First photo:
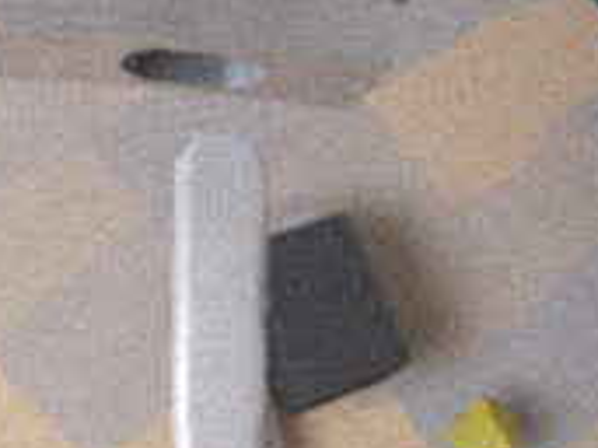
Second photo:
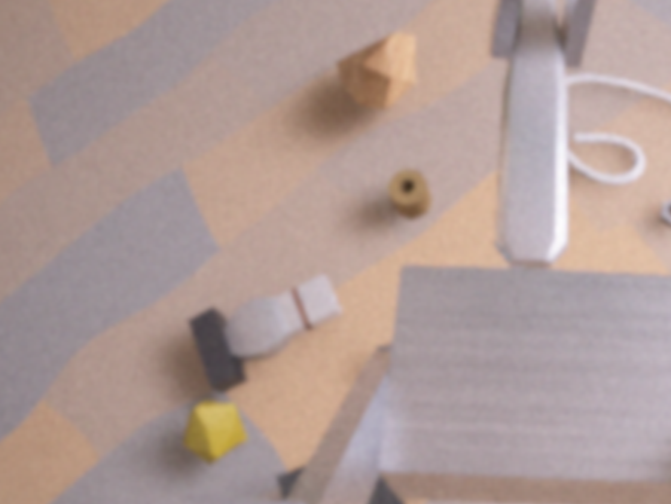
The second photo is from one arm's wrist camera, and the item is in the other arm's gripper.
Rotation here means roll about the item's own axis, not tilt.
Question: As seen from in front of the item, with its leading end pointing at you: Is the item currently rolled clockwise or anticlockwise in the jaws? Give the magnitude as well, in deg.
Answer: Anticlockwise, 10°
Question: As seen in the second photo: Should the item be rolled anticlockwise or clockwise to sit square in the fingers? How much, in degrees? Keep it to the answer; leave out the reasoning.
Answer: Clockwise, 10°
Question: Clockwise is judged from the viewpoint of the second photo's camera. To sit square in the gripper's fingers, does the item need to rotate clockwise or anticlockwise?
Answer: Clockwise
